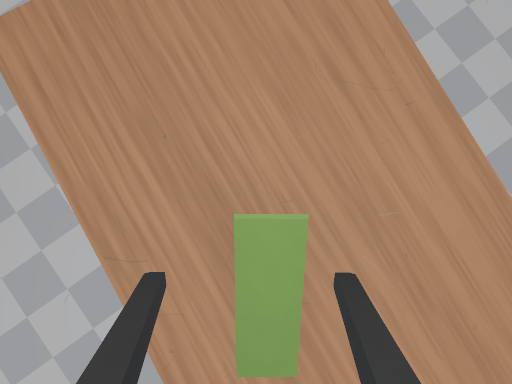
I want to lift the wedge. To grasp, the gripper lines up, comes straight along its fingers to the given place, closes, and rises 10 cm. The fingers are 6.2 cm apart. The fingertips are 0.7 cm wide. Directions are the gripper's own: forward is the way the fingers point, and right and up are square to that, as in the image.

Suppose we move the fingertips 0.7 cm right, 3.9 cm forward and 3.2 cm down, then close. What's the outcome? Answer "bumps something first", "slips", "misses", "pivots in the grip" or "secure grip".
secure grip

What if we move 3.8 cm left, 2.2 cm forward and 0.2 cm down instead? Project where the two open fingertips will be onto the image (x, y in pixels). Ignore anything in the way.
(87, 247) and (234, 248)

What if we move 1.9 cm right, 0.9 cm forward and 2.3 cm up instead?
(216, 212) and (385, 213)

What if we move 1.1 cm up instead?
(162, 252) and (337, 253)

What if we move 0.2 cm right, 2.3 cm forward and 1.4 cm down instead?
(184, 271) and (324, 271)

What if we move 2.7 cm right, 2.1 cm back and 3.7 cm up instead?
(236, 216) and (462, 218)

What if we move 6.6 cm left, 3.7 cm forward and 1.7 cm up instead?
(27, 193) and (170, 193)

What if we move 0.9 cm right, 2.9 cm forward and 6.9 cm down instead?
(207, 351) and (326, 351)
